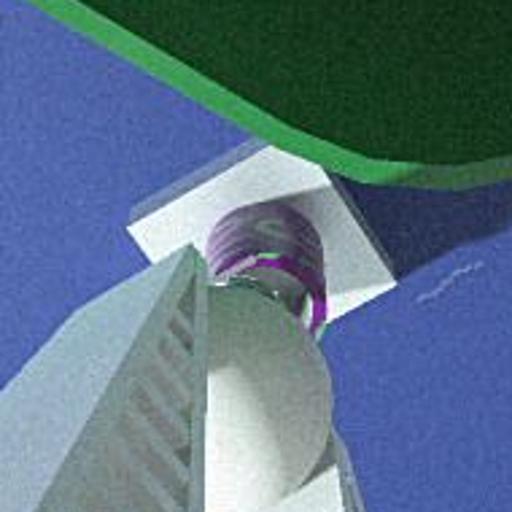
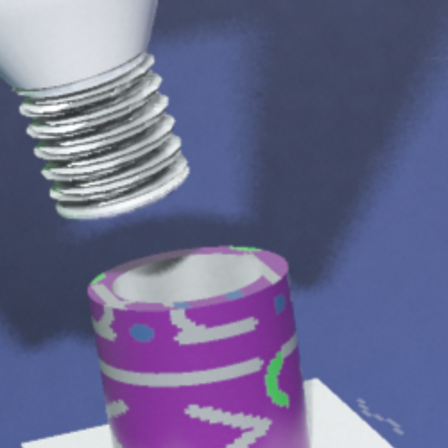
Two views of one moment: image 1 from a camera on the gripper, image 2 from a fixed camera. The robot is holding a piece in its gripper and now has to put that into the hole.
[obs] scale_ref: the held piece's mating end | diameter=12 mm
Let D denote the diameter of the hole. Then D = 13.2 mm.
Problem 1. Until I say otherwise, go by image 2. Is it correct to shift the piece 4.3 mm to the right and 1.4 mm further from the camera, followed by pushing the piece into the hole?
Not yet. Tilt the piece's back end 10 degrees to the right and 2 degrees further from the camera, pivoting on its leading end. Then make that move, and slide it straight in.
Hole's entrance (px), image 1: (263, 311)
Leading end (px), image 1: (242, 318)
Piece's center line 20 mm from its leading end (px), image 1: (223, 378)
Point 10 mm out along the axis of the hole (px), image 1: (263, 348)
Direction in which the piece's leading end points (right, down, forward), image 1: [0.05, -0.29, 0.96]
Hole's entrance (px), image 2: (188, 277)
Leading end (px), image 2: (124, 193)
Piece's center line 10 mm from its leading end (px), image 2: (86, 83)
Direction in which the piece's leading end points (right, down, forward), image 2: [0.24, 0.87, 0.43]
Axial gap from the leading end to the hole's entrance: 8.5 mm
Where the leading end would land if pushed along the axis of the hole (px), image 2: (139, 289)
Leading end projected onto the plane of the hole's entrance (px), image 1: (243, 287)
